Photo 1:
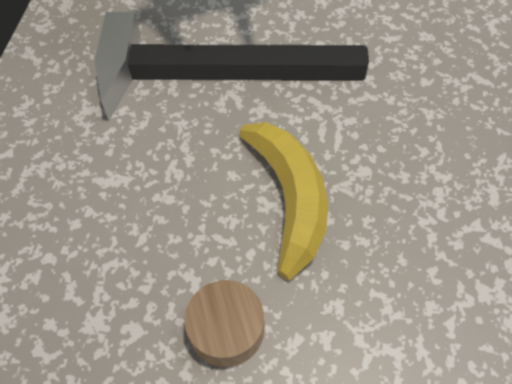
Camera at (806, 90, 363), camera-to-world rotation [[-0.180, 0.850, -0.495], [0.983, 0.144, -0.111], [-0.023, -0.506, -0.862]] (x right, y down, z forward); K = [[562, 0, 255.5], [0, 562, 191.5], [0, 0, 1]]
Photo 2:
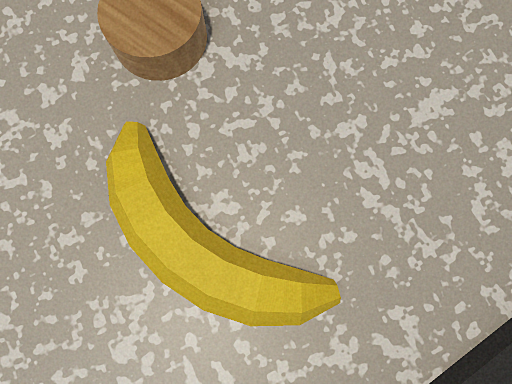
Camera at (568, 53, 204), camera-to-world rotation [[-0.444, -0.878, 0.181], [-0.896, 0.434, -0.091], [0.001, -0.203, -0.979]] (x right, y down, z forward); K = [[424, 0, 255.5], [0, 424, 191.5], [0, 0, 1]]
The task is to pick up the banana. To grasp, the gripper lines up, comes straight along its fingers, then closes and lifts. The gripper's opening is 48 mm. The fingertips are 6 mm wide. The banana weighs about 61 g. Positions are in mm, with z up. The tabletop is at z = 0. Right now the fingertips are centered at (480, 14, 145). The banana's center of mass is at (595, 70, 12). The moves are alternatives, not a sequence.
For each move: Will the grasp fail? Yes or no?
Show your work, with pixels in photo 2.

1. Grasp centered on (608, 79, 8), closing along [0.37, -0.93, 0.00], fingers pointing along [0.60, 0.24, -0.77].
Open fingertips: (131, 267) and (203, 190)
Their height above the table: 8 mm
Way in: clear.
The fingers overlap it by 27 mm from their tips.
Width at the pads: 30 mm
Once gripped, the pads press on it head-on.
Weight: about 61 g
Center of mass: (196, 242)
The pads can hold that.
Answer: No

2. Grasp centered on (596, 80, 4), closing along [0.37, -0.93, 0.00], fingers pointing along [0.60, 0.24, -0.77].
Open fingertips: (141, 292) and (212, 215)
Their height above the table: 4 mm
Way in: clear.
The fingers overlap it by 32 mm from their tips.
Width at the pads: 31 mm
Once gripped, the pads press on it about 5° from head-on.
Weight: about 61 g
Center of mass: (196, 242)
The pads can hold that.
Answer: No

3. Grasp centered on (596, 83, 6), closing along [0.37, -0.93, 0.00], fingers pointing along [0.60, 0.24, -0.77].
Open fingertips: (133, 293) and (206, 215)
Their height above the table: 6 mm
Way in: clear.
The fingers overlap it by 29 mm from their tips.
Width at the pads: 30 mm
Once gripped, the pads press on it head-on.
Weight: about 61 g
Center of mass: (196, 242)
The pads can hold that.
Answer: No
